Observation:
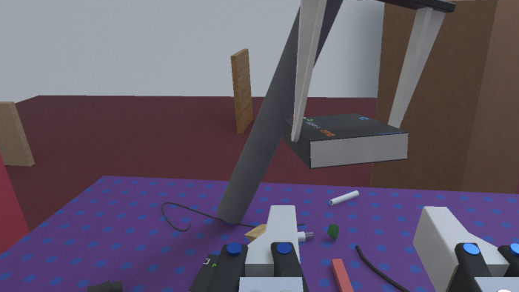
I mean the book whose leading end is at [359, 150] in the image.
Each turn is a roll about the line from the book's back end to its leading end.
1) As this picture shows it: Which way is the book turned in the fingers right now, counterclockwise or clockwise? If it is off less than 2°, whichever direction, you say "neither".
Counterclockwise
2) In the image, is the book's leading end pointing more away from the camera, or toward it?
Toward
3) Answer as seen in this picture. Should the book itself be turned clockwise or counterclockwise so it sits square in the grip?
Clockwise
